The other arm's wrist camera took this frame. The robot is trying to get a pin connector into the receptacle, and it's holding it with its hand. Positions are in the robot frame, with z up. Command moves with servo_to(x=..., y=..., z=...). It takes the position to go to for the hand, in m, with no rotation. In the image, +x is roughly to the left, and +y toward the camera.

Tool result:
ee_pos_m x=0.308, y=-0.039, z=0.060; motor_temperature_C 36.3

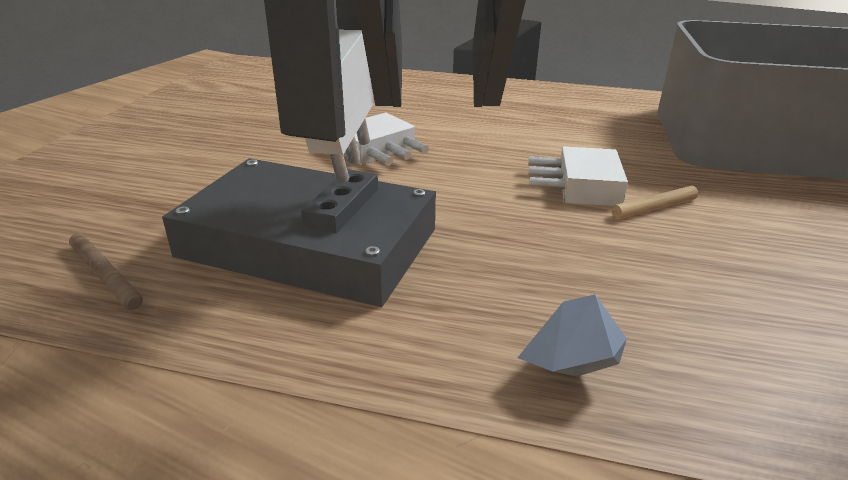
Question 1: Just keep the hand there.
servo_to(x=0.308, y=-0.039, z=0.060)
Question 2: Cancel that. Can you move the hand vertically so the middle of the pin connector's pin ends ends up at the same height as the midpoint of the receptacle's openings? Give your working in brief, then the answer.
Now at x=0.308, y=-0.039, z=0.060
Move by x=0.000, y=0.000, z=-0.012
x: 0.308 + 0.000 = 0.308
y: -0.039 + 0.000 = -0.039
z: 0.060 - 0.012 = 0.048
=> servo_to(x=0.308, y=-0.039, z=0.048)
